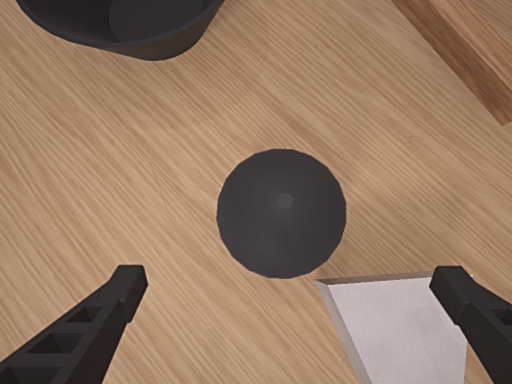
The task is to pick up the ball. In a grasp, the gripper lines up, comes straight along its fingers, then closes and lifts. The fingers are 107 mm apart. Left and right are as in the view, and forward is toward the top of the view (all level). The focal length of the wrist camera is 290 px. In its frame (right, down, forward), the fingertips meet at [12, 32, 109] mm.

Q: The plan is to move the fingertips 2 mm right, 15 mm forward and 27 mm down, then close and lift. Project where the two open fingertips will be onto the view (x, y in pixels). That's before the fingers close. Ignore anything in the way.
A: [175, 239] and [399, 239]

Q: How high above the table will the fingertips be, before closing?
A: 50 mm

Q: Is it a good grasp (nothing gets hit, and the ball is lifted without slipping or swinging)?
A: No.

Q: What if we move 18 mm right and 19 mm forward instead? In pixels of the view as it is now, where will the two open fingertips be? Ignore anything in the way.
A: [197, 225] and [472, 225]

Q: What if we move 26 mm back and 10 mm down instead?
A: [150, 342] and [425, 344]

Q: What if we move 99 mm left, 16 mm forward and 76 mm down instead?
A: [43, 242] and [206, 242]

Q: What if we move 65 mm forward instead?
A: [159, 117] and [410, 116]
